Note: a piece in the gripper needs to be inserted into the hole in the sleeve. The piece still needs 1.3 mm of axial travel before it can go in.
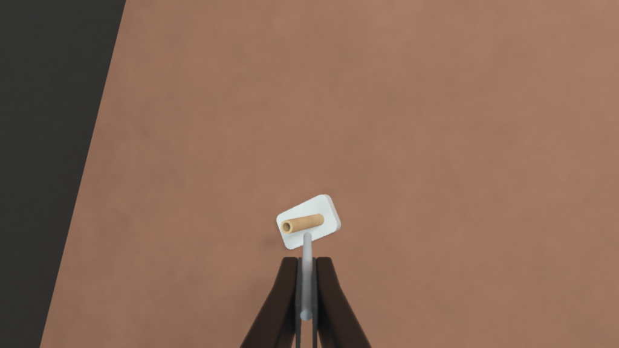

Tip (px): (307, 235)
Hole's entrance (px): (286, 227)
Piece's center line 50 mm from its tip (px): (306, 284)
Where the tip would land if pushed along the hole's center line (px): (308, 235)
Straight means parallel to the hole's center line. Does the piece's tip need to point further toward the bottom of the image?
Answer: Yes
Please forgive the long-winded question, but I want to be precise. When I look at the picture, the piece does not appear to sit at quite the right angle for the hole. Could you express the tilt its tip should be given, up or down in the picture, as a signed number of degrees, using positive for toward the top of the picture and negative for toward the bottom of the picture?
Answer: -21.1°
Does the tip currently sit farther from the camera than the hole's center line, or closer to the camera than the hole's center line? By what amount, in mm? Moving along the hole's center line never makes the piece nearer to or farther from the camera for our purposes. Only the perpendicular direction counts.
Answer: Closer, 13 mm
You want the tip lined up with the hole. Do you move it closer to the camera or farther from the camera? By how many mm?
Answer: Farther, 13 mm
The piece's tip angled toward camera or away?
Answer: away
